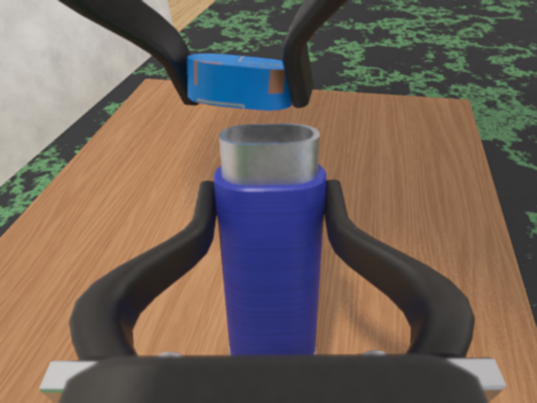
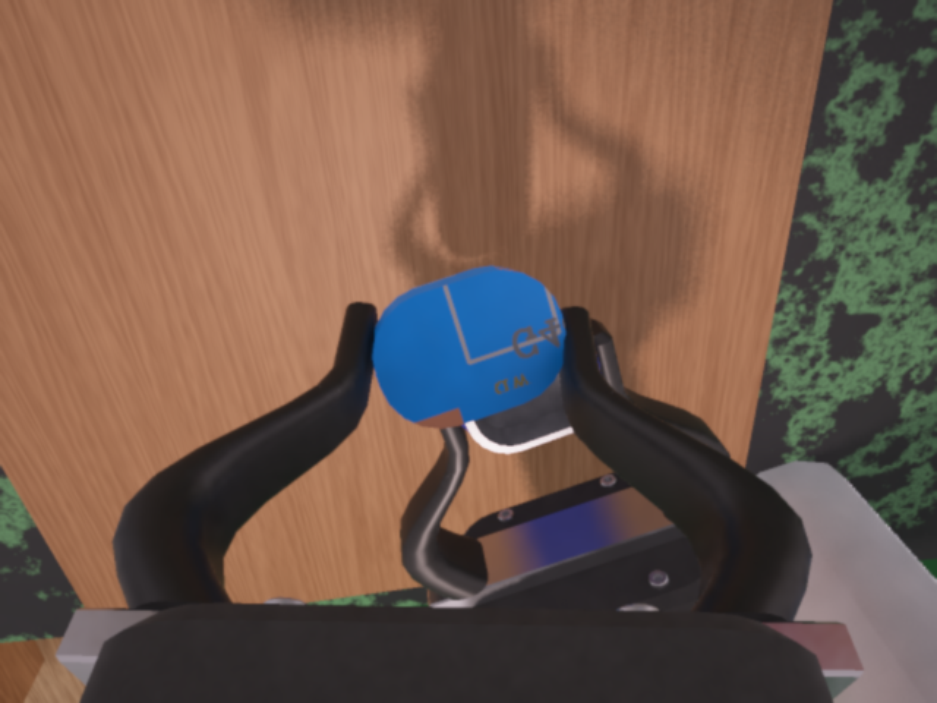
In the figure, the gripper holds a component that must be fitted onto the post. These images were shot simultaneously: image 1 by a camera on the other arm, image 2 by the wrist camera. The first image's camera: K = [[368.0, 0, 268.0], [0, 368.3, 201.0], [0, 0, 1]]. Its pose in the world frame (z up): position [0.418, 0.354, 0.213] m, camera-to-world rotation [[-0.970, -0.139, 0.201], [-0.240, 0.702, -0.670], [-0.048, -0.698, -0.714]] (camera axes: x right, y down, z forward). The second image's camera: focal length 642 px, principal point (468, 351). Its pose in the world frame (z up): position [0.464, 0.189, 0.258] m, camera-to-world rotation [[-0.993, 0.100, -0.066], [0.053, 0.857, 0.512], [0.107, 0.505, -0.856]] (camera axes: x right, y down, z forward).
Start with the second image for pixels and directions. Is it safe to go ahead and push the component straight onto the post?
No. Tilt the component's tail end 6° to the left, pivoting on its leading end. Roll it 3° anticlockwise, as seen from its tail end. Move the component 9.2 mm to the right and 18.3 mm away from the viewer. Then slide it straight on.

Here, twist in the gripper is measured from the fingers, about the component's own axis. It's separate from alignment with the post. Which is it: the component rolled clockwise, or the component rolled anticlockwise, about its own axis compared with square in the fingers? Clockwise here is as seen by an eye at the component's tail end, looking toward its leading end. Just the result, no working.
anticlockwise

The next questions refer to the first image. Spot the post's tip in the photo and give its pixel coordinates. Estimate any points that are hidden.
(269, 133)

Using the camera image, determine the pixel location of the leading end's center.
(240, 99)

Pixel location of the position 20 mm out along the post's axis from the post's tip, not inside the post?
(268, 62)

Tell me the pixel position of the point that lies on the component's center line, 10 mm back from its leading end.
(242, 68)

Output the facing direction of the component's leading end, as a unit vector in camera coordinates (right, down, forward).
[-0.09, 0.88, 0.46]

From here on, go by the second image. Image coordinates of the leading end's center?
(462, 338)

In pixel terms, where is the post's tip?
(532, 398)

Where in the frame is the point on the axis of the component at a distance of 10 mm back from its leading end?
(470, 348)

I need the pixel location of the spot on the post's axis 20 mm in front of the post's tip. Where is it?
(548, 432)

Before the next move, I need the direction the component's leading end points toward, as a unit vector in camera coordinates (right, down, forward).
[-0.14, -0.19, 0.97]

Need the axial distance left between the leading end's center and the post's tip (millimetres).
6.0 mm

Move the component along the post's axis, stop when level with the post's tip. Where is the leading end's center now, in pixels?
(461, 332)

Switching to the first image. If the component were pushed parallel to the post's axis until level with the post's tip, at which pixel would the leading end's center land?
(241, 117)

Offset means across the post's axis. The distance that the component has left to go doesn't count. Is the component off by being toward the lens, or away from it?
Away from the lens, 18.6 mm.

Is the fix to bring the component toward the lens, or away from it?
Toward the lens, 18.6 mm.
